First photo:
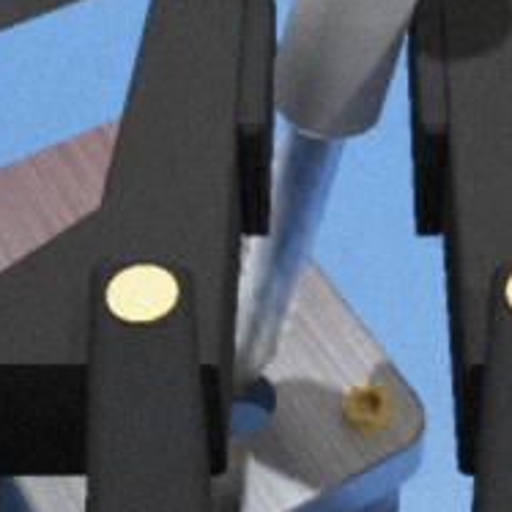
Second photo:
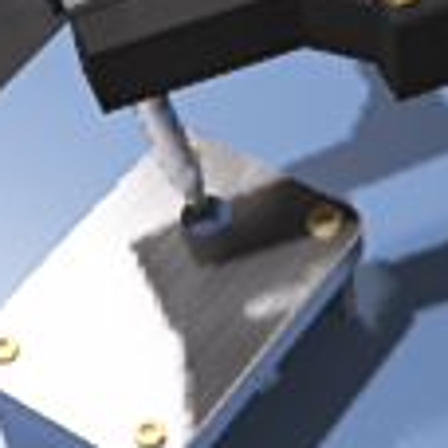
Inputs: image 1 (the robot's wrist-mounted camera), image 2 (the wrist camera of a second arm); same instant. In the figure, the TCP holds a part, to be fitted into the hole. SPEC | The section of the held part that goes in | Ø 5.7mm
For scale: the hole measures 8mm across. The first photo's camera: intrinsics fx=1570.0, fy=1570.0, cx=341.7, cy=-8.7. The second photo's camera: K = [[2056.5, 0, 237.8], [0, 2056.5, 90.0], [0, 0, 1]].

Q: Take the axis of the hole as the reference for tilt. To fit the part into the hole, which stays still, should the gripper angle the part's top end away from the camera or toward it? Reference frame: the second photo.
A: Angle the top end 11.0 degrees toward the camera.

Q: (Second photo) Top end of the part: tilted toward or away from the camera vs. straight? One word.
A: away

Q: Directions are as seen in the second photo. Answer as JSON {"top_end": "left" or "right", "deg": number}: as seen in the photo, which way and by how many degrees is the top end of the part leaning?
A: {"top_end": "left", "deg": 12.3}

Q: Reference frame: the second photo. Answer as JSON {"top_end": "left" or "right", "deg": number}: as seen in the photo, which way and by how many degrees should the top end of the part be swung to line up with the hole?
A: {"top_end": "right", "deg": 12.3}

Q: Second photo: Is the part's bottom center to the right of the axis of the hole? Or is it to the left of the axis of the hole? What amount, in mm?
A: 0 mm
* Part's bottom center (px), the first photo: (237, 396)
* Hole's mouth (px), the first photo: (237, 400)
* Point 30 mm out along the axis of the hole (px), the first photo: (223, 204)
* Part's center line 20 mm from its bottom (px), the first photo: (280, 250)
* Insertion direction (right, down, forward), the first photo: [-0.01, 0.75, 0.66]
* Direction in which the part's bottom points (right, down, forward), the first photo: [-0.24, 0.82, 0.52]
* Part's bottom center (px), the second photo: (203, 214)
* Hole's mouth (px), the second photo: (205, 214)
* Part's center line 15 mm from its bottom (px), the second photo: (170, 143)
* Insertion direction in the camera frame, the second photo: [0.09, 0.67, 0.74]
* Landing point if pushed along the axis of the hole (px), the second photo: (203, 215)
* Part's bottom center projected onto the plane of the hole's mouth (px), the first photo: (237, 398)
